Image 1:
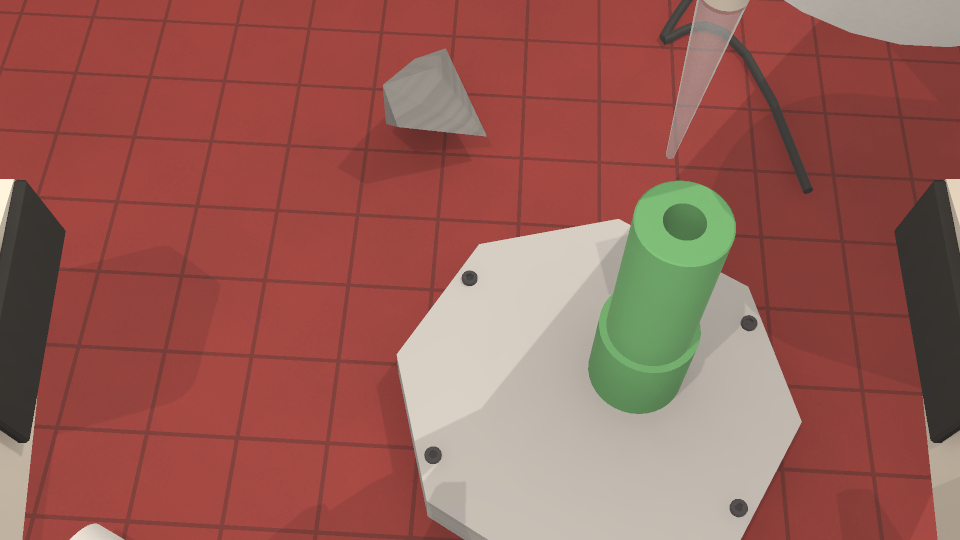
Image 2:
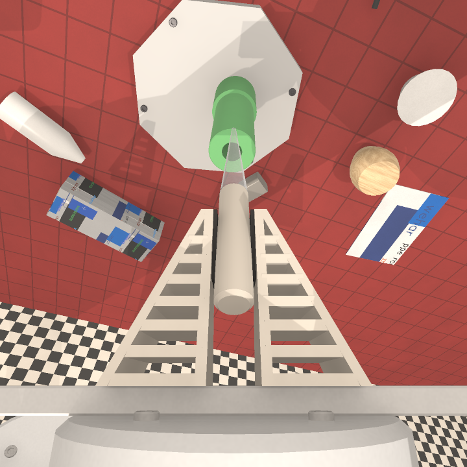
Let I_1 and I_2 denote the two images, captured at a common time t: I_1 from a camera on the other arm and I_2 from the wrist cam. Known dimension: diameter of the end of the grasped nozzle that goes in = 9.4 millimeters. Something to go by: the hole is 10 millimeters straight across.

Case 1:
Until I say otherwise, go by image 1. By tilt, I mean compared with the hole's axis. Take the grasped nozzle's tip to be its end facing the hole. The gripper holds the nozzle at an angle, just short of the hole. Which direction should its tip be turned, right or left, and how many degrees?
Right, 2 degrees

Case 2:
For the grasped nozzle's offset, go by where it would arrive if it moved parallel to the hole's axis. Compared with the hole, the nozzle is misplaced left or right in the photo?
Left

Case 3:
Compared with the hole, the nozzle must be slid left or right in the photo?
Right

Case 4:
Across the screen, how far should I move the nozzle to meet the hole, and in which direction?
7.6 mm to the right

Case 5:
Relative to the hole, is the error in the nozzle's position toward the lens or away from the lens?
Away from the lens
